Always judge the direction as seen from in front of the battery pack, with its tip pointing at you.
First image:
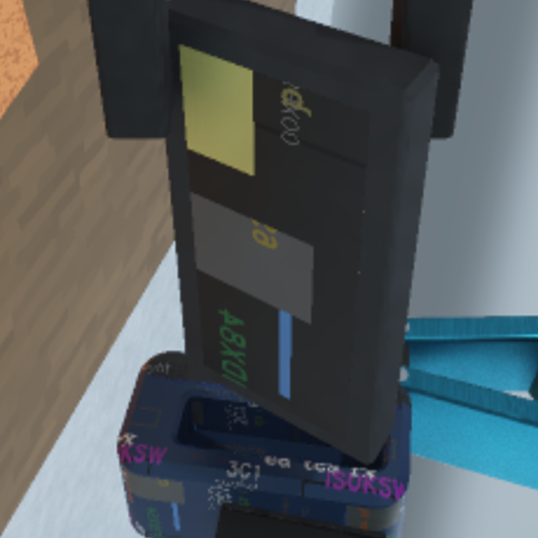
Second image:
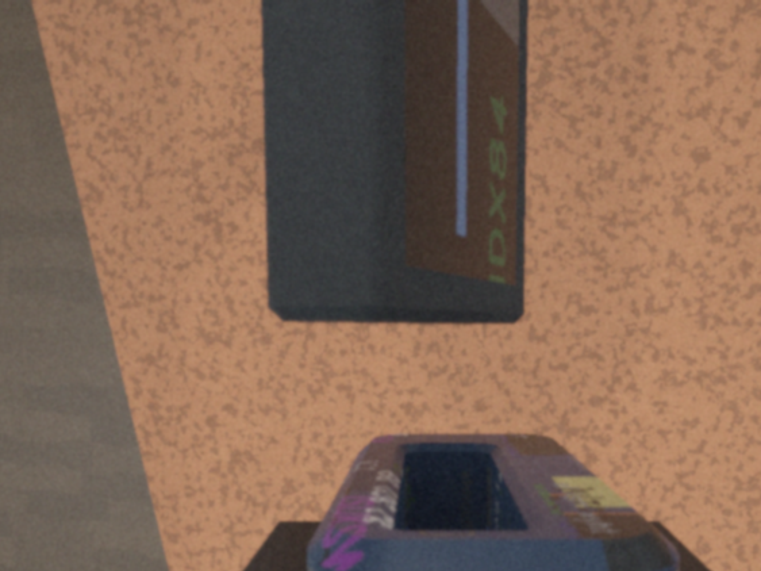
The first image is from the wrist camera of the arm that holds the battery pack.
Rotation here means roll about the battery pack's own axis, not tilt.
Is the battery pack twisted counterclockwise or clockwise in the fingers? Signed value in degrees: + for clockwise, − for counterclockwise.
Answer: -32
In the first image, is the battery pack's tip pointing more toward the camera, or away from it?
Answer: away
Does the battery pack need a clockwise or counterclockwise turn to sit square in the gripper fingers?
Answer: clockwise
